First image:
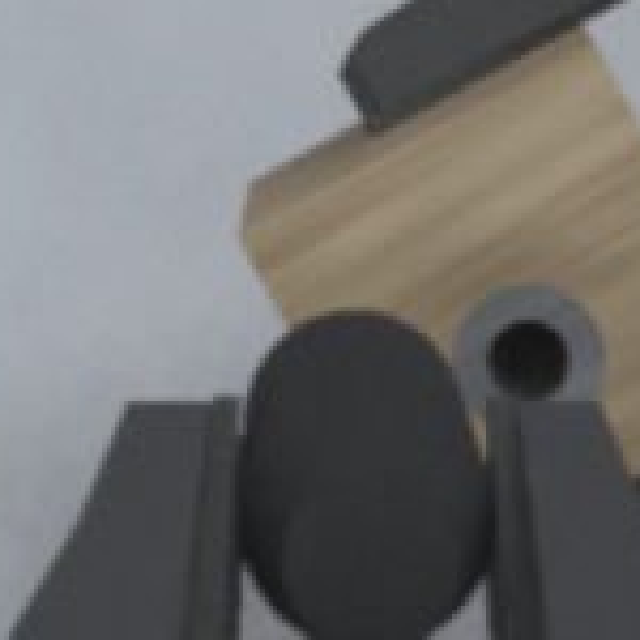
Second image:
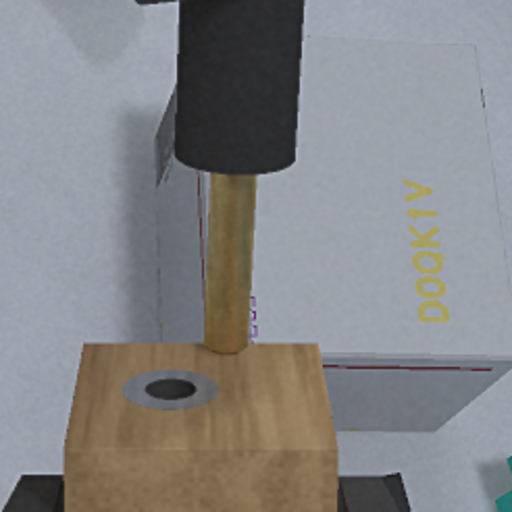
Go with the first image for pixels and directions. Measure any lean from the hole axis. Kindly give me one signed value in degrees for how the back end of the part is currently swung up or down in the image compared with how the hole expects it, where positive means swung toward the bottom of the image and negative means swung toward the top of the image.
-3°
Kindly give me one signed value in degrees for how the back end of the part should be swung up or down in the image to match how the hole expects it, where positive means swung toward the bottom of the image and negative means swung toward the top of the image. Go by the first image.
+3°
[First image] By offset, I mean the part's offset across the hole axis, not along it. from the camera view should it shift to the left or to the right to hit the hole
to the right
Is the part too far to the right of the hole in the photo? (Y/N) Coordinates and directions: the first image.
N
